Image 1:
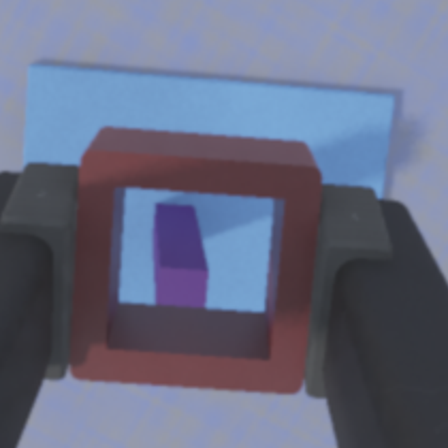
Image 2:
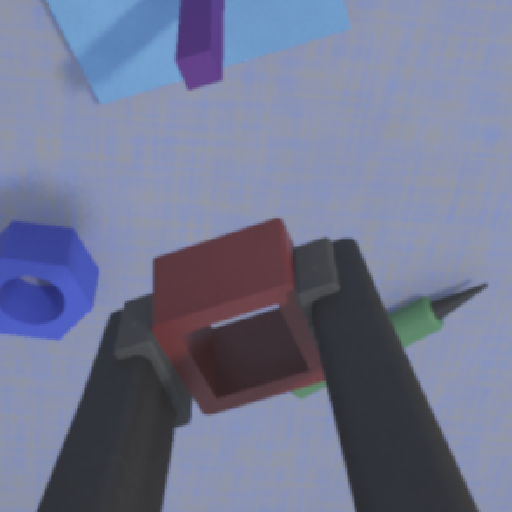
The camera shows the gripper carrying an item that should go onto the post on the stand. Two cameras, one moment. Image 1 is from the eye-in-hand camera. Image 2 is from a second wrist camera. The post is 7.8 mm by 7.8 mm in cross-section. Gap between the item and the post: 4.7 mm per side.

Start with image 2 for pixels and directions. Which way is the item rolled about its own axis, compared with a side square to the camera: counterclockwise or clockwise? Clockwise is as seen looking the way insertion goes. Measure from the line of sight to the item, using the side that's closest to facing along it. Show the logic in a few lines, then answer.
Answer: Across its leading end, its midline runs from [176, 303] to [302, 263]
Square to the camera, that would run from [172, 290] to [305, 276]
So it's rolled about 16° counterclockwise
So: Counterclockwise

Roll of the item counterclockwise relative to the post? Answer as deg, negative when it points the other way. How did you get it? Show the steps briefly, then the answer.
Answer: Across its leading end, its midline runs from [176, 303] to [302, 263]
Matched to the post, that would run from [176, 302] to [303, 264]
So it's rolled about 1° counterclockwise
So: 1

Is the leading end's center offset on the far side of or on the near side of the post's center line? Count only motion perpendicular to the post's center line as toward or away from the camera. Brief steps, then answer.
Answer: Image 2: leading end at [239, 283], post at [198, 70]
Image 1: leading end at [196, 236], post at [182, 293]
Let g be the gap along the axis, d the offset away from image 2's camera, and s the offset to the right in image 2
s ≈ 8.7 mm
In image 2 it looks 37.9 mm out along the axis: 0.53 g + 0.85 d - 0.04 s = 37.9
In image 1 it looks -6.3 mm out along the axis: 0.29 g - 0.8 d - 0.52 s = -6.3
Solving: g = 43.4 mm, d = 17.9 mm
So: Far side

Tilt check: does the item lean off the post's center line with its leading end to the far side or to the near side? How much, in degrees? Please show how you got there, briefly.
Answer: If it were straight, the item would be seen about 44° from end-on
It's seen about 43° from end-on
Its rear end leans 44 - 43 = 1° to the near side, so its leading end points to the far side
So: Far side, 1 deg

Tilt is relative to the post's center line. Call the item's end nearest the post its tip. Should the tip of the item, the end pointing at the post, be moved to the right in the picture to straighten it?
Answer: Yes

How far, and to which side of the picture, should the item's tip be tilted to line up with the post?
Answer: 4° to the right
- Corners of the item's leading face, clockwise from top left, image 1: [97, 124], [310, 140], [291, 343], [86, 328]
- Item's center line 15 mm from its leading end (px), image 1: [194, 270]
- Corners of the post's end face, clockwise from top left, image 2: [174, 61], [209, 50], [222, 80], [188, 91]
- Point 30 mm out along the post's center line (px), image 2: [193, 157]
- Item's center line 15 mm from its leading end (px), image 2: [245, 344]
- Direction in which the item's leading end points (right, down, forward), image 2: [-0.07, -0.58, 0.81]
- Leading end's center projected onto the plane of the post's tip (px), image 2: [238, 141]
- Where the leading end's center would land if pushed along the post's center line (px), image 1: [182, 167]

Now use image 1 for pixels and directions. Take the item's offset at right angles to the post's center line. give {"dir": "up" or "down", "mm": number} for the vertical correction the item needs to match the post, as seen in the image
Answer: {"dir": "down", "mm": 19.9}
